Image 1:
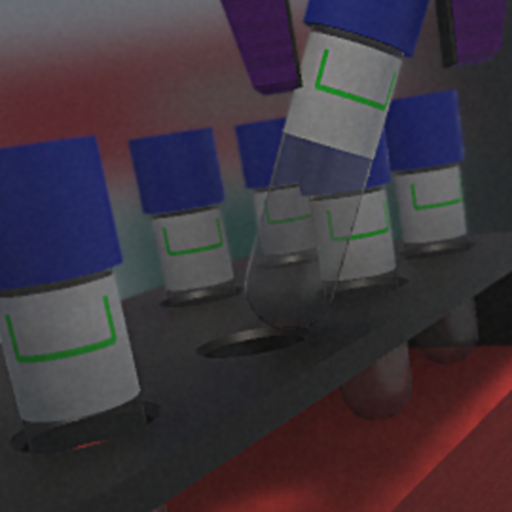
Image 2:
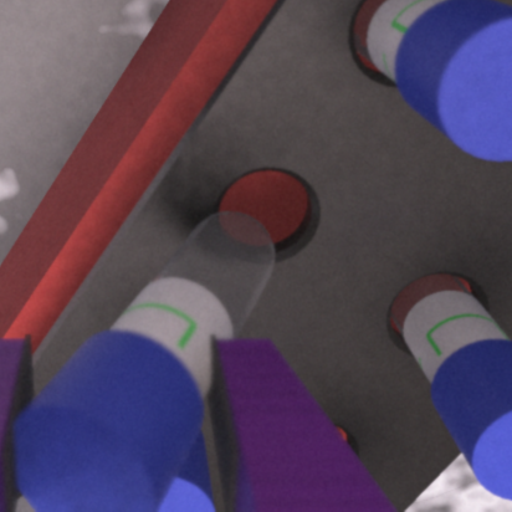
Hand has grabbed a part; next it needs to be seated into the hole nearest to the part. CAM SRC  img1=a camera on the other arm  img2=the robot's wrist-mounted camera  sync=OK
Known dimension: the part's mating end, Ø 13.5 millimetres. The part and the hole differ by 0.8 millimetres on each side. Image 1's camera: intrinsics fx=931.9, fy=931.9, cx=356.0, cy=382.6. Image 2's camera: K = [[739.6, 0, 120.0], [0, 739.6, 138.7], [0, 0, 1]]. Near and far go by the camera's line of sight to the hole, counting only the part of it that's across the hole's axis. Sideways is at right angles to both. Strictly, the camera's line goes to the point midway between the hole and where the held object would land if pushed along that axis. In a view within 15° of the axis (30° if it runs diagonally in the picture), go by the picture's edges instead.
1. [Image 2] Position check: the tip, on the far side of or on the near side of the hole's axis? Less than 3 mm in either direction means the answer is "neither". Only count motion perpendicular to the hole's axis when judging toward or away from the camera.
neither
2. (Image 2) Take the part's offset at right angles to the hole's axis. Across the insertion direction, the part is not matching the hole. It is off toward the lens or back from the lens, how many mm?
Back from the lens, 1.6 mm.
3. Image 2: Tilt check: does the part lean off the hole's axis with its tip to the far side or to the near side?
Far side
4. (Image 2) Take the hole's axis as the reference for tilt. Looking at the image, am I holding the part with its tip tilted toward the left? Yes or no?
No
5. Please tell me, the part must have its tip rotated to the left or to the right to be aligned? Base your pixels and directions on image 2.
To the left.
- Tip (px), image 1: (278, 327)
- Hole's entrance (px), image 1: (253, 341)
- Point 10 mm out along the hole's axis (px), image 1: (241, 275)
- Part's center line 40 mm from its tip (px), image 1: (352, 61)
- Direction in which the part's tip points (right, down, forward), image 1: [-0.28, 0.93, 0.24]
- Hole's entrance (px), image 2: (266, 216)
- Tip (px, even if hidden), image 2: (242, 237)
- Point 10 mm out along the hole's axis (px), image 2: (279, 246)
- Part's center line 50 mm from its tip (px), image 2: (108, 432)
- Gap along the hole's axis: 0.8 mm
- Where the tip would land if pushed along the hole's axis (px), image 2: (241, 234)
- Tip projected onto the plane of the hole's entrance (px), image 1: (279, 332)
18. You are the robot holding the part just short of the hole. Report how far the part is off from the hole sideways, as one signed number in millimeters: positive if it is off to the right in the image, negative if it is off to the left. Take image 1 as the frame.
+4.0 mm
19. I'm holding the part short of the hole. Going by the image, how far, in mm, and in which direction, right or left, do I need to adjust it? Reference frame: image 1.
4.0 mm, left
